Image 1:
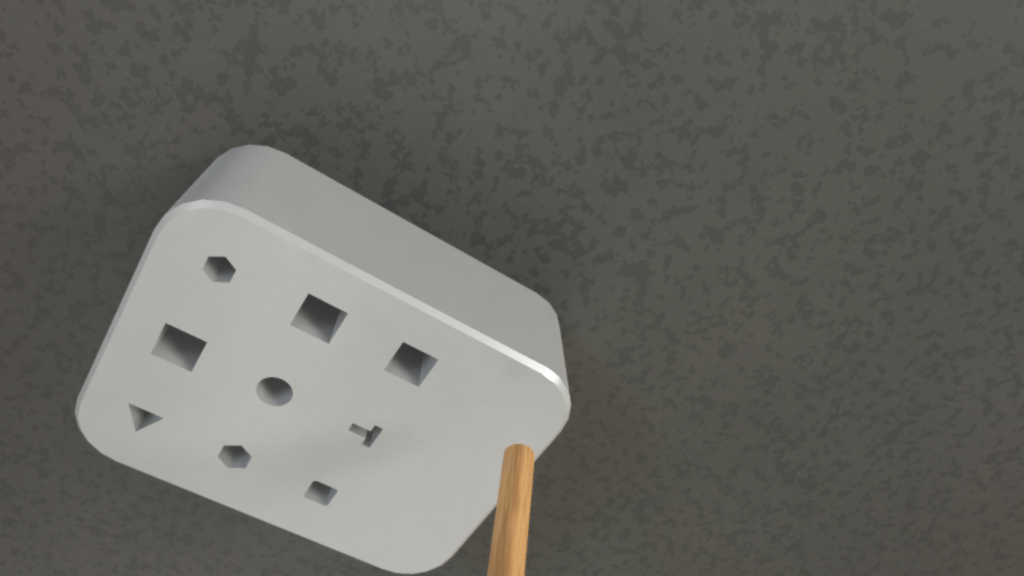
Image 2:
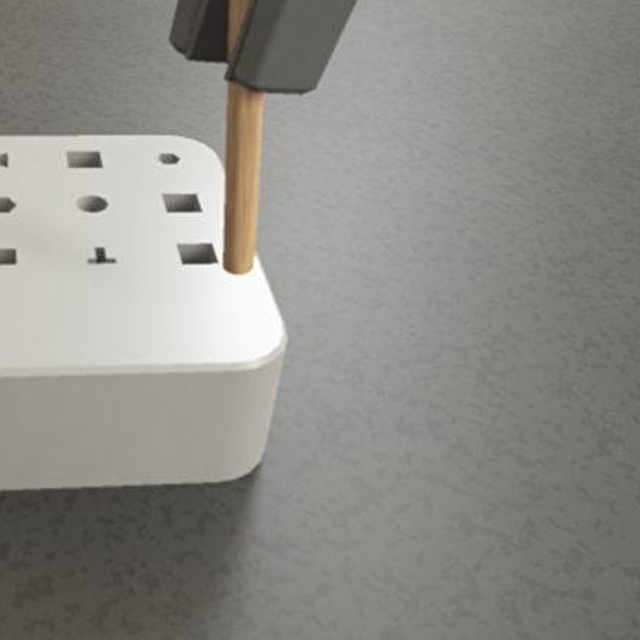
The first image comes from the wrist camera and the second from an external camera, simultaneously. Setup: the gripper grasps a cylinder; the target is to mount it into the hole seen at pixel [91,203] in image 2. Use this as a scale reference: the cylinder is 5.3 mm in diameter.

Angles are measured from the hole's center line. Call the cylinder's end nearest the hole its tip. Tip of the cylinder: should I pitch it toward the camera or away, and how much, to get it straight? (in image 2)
Away, 3.6°
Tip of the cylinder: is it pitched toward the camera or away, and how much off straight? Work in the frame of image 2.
Toward, 3.6°
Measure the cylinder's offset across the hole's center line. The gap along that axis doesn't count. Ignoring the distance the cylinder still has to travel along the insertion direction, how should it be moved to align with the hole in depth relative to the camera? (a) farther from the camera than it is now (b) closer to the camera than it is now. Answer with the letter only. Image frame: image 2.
a
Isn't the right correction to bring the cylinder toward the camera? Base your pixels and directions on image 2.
No
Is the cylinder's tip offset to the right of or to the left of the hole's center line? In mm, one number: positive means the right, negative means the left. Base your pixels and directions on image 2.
+27.2
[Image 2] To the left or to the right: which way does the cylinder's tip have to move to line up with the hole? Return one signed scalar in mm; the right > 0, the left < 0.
-27.2
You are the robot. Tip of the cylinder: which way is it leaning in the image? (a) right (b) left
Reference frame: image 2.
a
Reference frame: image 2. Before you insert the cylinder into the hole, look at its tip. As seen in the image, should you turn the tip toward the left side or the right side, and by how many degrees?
The left side, 5.4 degrees
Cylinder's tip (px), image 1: (519, 453)
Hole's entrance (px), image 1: (274, 391)
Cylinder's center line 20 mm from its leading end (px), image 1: (508, 548)
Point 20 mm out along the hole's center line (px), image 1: (242, 469)
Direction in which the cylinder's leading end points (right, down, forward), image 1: [0.09, -0.52, 0.85]
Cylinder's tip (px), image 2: (237, 268)
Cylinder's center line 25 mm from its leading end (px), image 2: (243, 126)
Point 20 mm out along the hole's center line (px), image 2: (96, 113)
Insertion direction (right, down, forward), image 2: [-0.04, 0.80, 0.59]
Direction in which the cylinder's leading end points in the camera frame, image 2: [0.05, 0.84, 0.53]
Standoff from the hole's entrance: 11.9 mm
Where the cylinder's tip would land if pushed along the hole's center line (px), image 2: (228, 325)
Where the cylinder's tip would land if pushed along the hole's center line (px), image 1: (517, 409)
